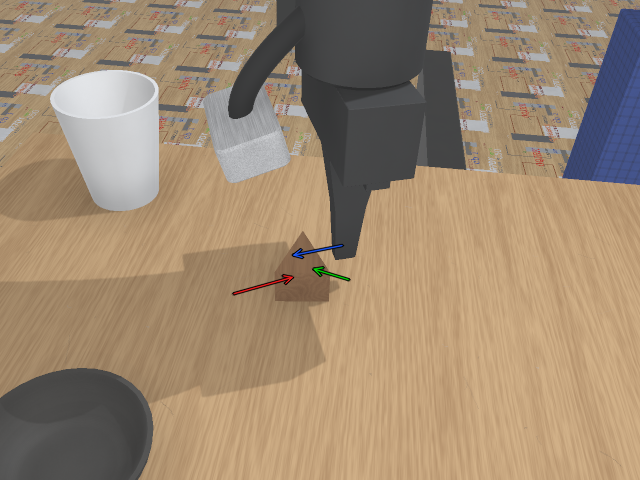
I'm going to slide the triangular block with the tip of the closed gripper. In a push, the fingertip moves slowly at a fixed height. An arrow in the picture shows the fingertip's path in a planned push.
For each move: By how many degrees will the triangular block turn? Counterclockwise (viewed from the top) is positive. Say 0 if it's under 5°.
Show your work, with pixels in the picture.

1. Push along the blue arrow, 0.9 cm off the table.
Center of mass: (302, 272)
Path: (342, 245) to (293, 255)
Looking along the push, its line passes 2.6 cm right of the center of mass.
Pushing on the right turns it counterclockwise.
Answer: 32
